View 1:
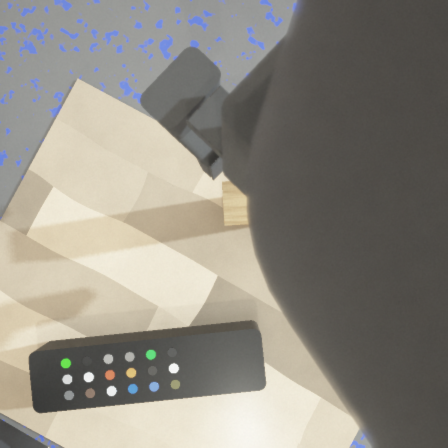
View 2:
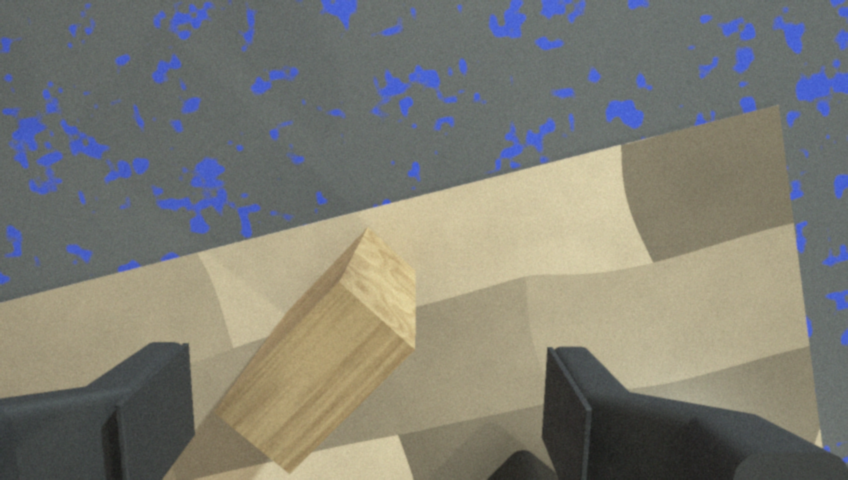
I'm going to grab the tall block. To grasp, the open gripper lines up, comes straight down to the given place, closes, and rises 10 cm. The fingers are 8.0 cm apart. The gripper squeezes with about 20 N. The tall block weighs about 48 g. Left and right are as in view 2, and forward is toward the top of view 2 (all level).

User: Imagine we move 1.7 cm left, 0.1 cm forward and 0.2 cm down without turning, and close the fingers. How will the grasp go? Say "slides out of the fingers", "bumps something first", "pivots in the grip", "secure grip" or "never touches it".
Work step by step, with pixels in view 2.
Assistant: Open fingertips: (121, 382) and (467, 385)
Their height above the table: 7.8 cm
Way in: clear.
Between the pads: nothing. They close 0.2 cm short of it.
Answer: never touches it
